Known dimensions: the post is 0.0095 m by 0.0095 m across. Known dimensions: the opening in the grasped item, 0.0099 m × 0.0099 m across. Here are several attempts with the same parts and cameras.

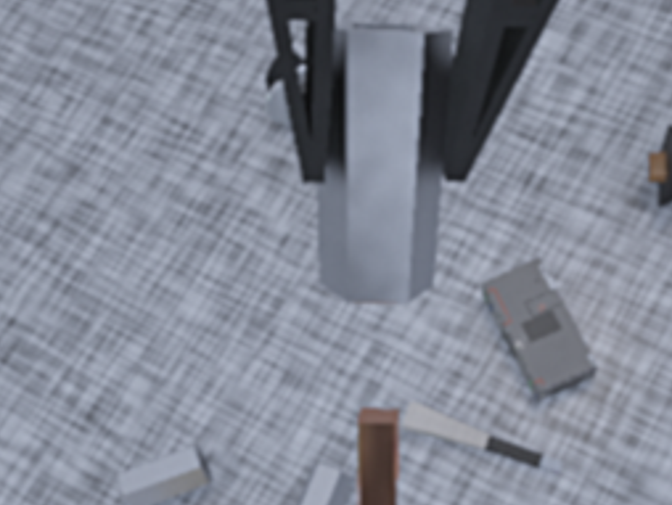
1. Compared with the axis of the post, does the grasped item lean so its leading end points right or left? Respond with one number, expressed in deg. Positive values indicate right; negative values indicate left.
-2
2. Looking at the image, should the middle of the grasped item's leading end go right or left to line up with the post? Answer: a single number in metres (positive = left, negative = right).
-0.001
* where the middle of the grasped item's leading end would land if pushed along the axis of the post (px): (376, 423)

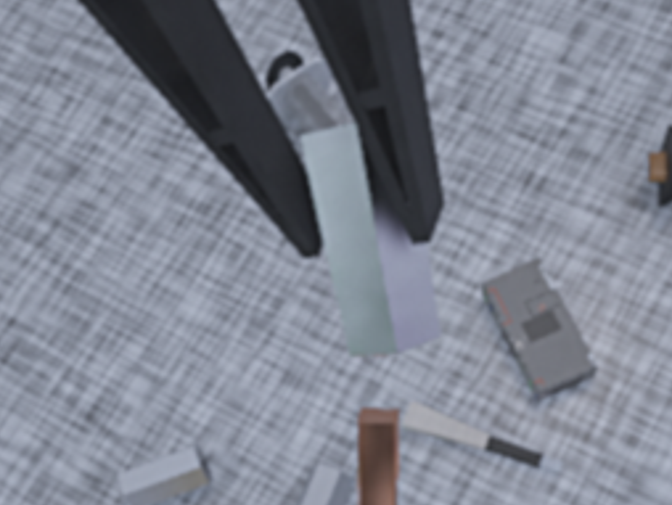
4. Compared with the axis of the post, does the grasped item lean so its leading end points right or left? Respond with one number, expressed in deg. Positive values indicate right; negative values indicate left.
12
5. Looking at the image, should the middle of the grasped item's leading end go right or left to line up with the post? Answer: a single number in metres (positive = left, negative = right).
0.003
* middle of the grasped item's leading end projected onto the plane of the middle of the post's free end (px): (392, 409)

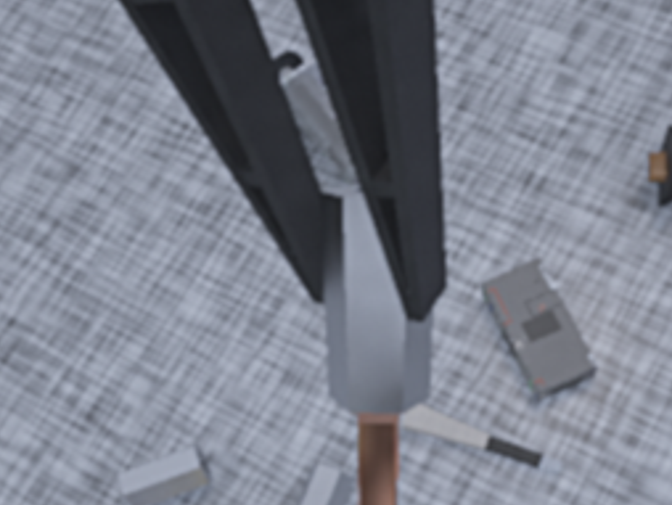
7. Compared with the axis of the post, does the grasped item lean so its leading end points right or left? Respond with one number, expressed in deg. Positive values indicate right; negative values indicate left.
0
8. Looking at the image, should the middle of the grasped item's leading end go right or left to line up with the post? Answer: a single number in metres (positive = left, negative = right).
0.000
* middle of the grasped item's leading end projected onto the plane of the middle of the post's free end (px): (378, 415)

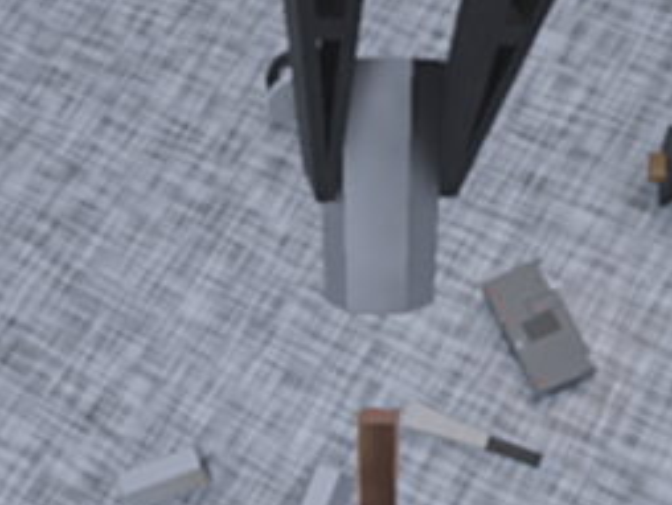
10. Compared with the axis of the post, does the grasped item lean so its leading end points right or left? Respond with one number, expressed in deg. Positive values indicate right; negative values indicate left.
0
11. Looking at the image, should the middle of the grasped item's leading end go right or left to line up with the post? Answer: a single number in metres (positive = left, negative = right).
0.000
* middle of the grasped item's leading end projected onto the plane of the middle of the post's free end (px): (379, 415)

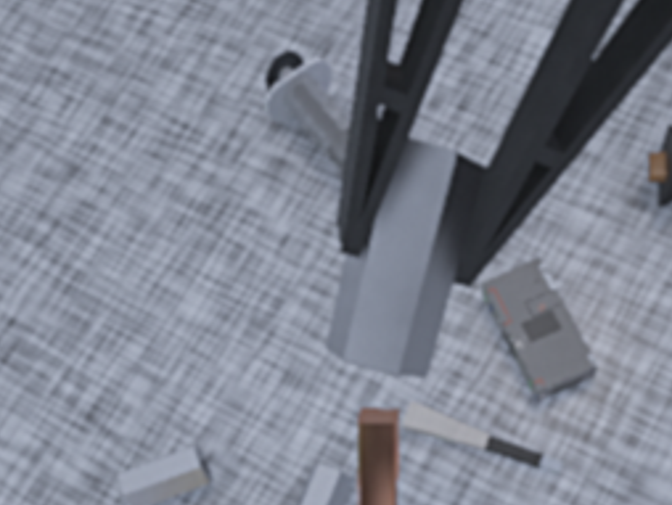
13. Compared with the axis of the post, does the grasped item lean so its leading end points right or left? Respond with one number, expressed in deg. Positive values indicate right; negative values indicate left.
-14
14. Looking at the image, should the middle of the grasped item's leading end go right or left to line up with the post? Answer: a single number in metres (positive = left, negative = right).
-0.001
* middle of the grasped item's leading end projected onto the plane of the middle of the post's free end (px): (375, 417)
